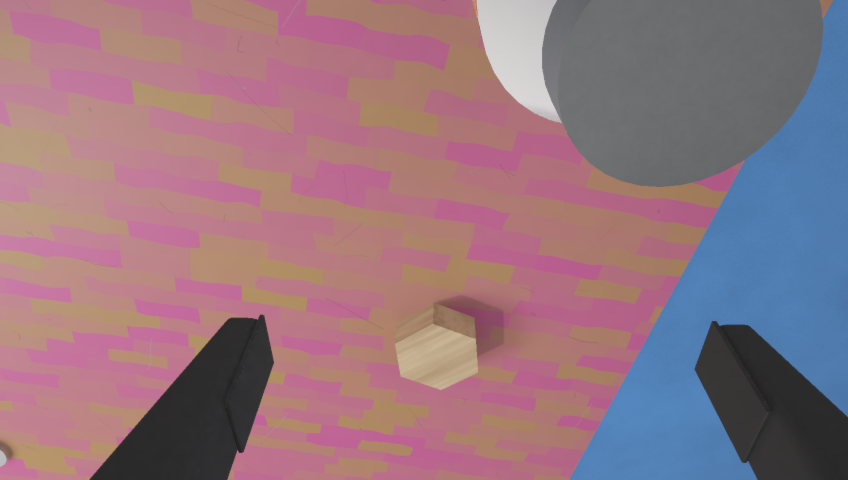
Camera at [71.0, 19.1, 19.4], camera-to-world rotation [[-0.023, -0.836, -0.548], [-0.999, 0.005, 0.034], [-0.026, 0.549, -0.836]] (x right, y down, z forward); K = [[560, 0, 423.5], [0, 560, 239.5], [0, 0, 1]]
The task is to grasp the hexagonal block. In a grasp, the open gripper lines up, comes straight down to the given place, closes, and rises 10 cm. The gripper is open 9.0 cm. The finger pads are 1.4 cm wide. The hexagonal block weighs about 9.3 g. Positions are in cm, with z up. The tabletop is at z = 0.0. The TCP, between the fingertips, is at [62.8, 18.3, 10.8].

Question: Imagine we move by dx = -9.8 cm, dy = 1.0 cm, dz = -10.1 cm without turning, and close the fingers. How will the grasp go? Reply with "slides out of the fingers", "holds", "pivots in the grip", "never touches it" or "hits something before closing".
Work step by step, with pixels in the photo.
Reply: Open fingertips: [341, 343] and [539, 346]
Their height above the table: 0.8 cm
Way in: clear.
The fingers overlap it by 0.7 cm from their tips.
Width at the pads: 3.6 cm
Once gripped, the pads press on it about 5° from head-on.
Weight: about 9.3 g
Center of mass: [437, 347], 0.2 cm horizontally from the middle of where it's gripped
The pads can hold that.
Answer: holds

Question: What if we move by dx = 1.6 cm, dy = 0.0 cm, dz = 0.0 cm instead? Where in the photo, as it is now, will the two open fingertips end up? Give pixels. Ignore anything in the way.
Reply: [255, 280] and [722, 286]

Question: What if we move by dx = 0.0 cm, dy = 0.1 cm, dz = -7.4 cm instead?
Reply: [324, 178] and [607, 180]

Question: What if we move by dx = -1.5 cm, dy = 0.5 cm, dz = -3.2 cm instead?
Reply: [292, 297] and [624, 302]

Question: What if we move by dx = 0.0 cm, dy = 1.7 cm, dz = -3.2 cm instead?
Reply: [236, 252] and [585, 256]
